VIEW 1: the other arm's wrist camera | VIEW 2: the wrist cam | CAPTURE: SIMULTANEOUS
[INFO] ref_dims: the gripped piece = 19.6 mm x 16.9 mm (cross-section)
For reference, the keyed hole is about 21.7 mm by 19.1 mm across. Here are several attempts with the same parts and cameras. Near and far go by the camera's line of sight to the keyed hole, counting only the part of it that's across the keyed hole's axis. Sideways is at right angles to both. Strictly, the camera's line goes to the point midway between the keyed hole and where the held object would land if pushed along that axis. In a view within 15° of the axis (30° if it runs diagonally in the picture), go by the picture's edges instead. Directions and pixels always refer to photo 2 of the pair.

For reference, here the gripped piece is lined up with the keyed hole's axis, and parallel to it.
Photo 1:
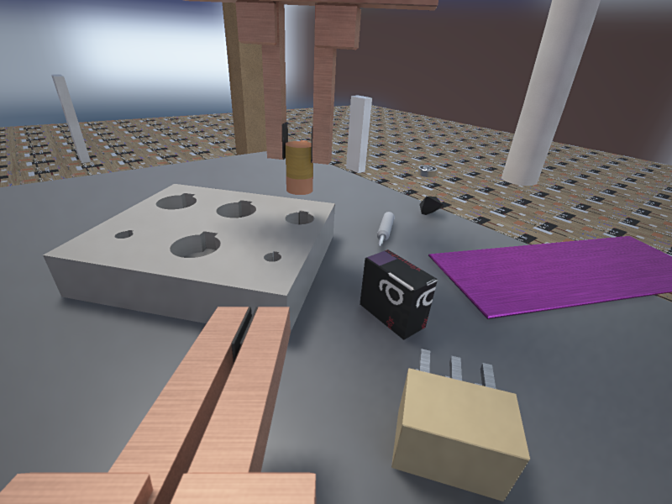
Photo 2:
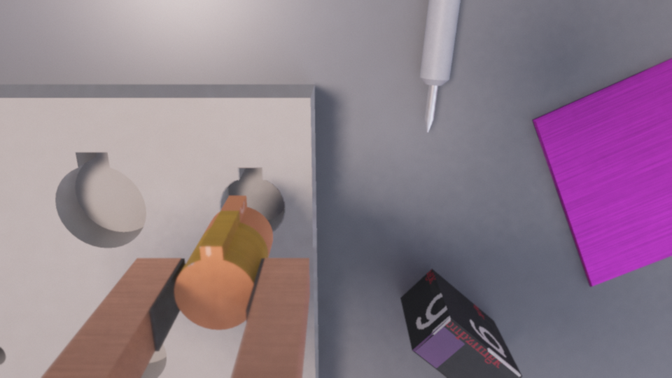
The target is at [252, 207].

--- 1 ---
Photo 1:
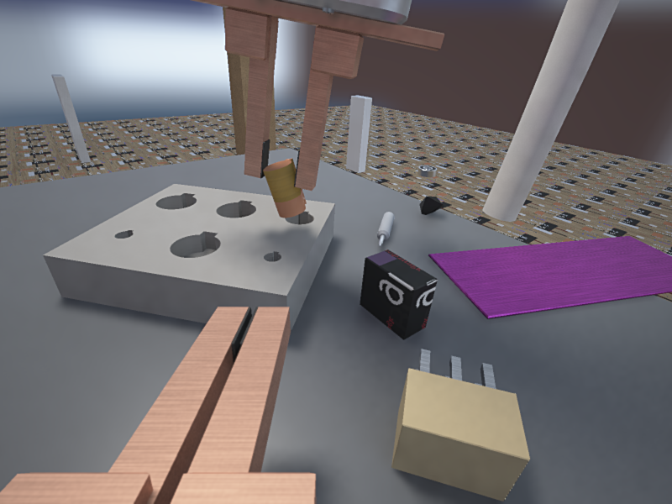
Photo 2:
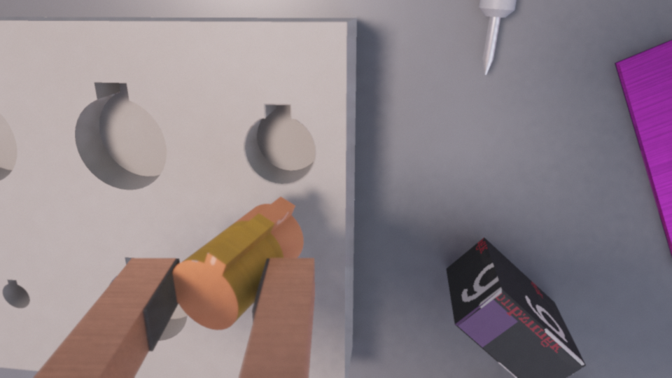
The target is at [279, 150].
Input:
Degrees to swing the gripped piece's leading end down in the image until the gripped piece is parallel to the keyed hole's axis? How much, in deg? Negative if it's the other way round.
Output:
3
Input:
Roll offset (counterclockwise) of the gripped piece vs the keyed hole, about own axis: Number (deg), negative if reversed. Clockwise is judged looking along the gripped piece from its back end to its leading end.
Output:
-25
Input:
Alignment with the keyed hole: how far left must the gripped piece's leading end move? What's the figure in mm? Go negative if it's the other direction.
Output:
1
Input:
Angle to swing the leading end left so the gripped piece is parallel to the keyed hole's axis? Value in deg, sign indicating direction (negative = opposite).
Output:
17
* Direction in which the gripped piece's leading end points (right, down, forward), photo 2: [0.41, -0.38, 0.83]

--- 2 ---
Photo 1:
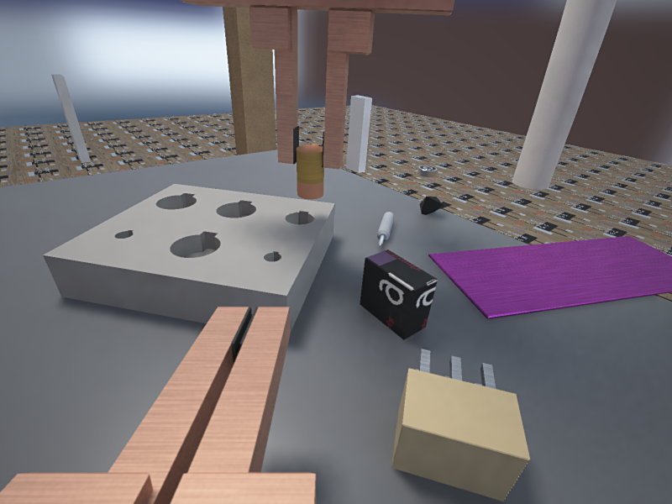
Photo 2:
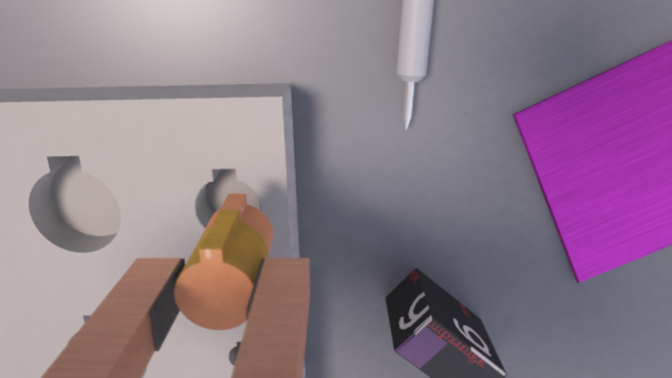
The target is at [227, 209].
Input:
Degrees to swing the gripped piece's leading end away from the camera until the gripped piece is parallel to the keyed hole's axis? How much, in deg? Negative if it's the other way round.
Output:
2
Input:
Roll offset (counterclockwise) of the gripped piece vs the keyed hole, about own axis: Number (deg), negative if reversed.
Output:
-1
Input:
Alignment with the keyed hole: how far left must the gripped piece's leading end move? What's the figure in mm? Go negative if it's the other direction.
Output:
6
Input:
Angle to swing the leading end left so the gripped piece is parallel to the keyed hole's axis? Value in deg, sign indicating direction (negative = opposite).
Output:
-1
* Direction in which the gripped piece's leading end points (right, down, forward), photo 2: [0.00, -0.38, 0.93]
